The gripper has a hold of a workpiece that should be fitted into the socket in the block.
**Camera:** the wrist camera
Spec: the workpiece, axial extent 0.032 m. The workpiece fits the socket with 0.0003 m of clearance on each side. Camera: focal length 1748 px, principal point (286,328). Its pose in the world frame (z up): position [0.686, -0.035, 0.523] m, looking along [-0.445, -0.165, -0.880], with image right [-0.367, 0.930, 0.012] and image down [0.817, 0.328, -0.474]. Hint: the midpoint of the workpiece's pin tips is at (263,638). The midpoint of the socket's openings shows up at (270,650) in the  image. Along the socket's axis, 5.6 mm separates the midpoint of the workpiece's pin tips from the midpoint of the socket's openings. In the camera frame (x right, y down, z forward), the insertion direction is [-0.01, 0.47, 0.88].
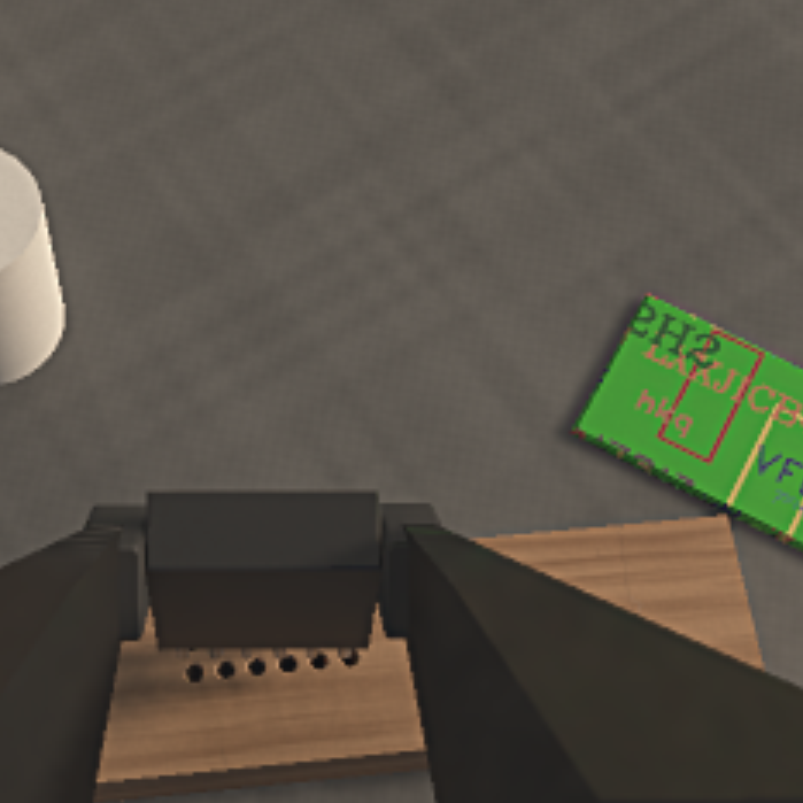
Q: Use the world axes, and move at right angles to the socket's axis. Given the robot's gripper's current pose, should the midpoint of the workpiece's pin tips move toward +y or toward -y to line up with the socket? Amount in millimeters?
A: +y, 1 mm
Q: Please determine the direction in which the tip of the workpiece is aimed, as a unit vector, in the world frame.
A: [0.00, 0.00, -1.00]
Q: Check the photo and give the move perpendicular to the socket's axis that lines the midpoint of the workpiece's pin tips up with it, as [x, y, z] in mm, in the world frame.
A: [-0.7, 0.6, 0.0]
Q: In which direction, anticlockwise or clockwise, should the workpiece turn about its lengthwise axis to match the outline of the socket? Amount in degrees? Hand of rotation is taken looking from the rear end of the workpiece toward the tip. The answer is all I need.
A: anticlockwise, 5.4°
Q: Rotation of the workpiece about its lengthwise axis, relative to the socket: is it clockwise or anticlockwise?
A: clockwise
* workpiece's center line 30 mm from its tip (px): (263,537)
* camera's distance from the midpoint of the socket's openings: 20.0 cm
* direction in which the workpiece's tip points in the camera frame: [-0.01, 0.47, 0.88]
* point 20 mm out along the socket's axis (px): (271,589)
